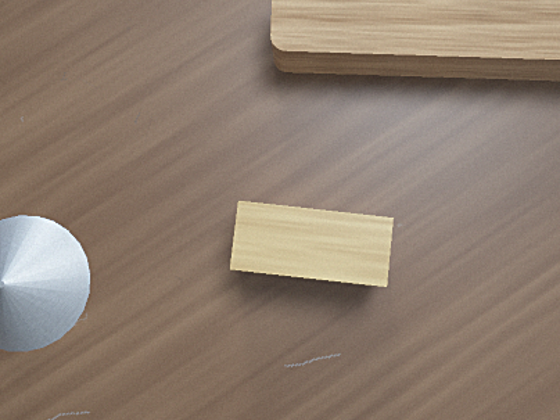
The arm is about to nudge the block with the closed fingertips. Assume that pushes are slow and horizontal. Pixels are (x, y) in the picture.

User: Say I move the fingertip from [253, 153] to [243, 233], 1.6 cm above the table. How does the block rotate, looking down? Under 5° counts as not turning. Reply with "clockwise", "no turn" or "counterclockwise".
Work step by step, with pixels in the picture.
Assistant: In the picture, it goes mostly down.
The center of mass is at [311, 244].
The push's line passes left of the center of mass.
Pushing down, left of the center of mass, turns it counterclockwise.
Answer: counterclockwise
